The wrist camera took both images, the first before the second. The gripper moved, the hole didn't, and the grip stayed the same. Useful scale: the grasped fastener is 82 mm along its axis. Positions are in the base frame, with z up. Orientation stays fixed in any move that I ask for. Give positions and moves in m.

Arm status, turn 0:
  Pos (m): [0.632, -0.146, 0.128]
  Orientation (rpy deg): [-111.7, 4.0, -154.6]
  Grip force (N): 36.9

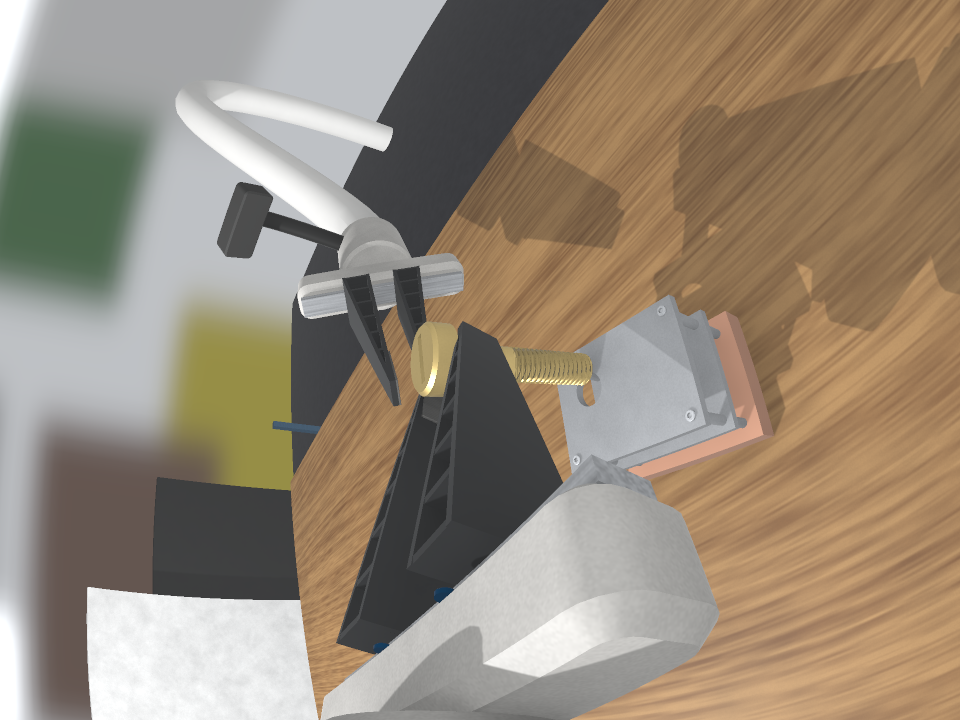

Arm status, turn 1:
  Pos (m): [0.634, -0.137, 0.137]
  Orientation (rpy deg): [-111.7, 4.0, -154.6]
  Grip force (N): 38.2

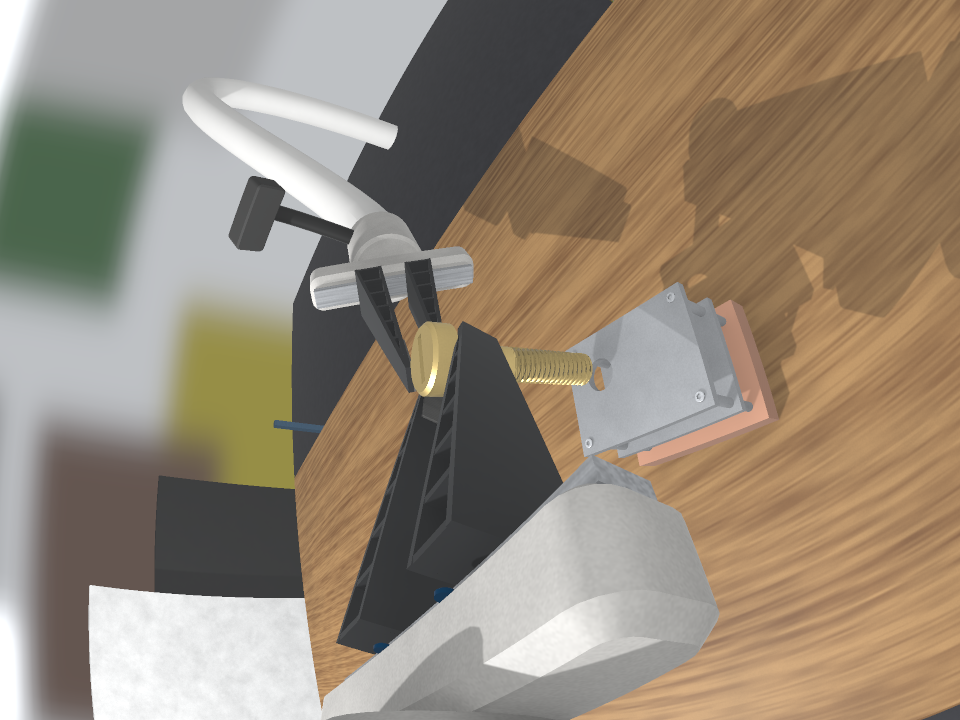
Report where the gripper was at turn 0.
[0.632, -0.146, 0.128]
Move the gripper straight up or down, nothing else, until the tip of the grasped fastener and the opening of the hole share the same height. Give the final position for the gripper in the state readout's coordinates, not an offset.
[0.634, -0.137, 0.126]
